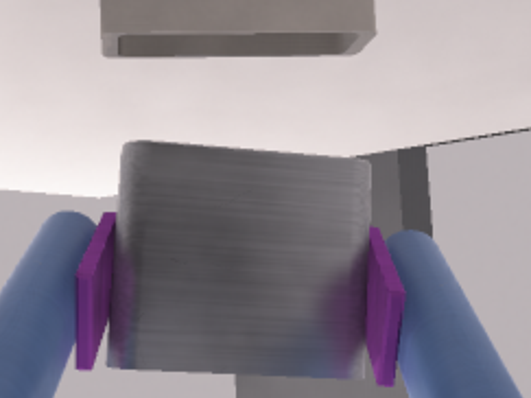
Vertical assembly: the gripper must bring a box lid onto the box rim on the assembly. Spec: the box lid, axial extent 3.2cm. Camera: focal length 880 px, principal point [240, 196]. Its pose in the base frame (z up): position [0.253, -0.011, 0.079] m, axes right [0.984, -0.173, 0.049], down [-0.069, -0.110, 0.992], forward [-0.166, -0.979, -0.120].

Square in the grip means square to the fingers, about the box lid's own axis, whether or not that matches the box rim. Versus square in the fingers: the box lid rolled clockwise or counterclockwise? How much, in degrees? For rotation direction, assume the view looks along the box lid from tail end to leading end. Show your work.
Across its leading end, its midline runs from [121, 147] to [362, 168]
Square in the fingers, that would run from [122, 151] to [367, 165]
So it's rolled about 9° clockwise
Answer: 9 degrees clockwise
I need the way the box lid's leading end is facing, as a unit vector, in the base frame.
[0.10, -0.03, -0.99]
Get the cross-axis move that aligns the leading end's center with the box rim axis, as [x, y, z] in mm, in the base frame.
[4.9, 31.9, 0.0]
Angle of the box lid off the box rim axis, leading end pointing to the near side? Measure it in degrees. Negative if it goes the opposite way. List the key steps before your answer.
If it were straight, the box lid would be seen about 81° from end-on
It's seen about 80° from end-on
Its tail end leans 81 - 80 = 1° to the near side, so its leading end points to the far side
Answer: -1
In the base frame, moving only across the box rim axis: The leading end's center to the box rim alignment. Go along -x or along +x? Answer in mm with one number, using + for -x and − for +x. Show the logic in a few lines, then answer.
Move right ≈ -0.3 mm, along [0.99, -0.16, 0.00]
Move to the far side ≈ -32.3 mm, along [-0.16, -0.99, 0.00]
x: -0.3 × 0.99 + -32.3 × -0.16 = 4.9 mm
Answer: -4.9
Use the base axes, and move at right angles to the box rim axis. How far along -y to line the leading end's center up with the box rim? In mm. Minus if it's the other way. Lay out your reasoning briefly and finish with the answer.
Move right ≈ -0.3 mm, along [0.99, -0.16, 0.00]
Move to the far side ≈ -32.3 mm, along [-0.16, -0.99, 0.00]
y: -0.3 × -0.16 + -32.3 × -0.99 = 32.0 mm
Answer: -32.0
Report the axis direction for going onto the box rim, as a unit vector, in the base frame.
[0.00, 0.00, -1.00]
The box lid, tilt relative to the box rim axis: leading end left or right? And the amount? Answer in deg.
6 degrees right
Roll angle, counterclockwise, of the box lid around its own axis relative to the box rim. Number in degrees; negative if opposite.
-2
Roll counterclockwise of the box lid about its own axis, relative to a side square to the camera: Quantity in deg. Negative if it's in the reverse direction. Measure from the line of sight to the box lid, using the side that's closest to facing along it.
-10
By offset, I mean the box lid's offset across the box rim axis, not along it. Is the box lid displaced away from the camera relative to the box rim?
Yes
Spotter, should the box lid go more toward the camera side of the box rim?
Yes
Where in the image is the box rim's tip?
[237, 45]
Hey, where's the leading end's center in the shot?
[245, 158]
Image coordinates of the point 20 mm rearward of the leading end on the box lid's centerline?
[238, 290]
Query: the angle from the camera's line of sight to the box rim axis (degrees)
73
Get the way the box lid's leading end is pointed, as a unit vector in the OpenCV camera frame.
[0.05, -0.99, 0.14]
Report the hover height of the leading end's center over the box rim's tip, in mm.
8.1
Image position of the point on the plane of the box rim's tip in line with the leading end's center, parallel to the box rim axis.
[242, 106]
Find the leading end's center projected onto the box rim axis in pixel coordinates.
[240, 112]
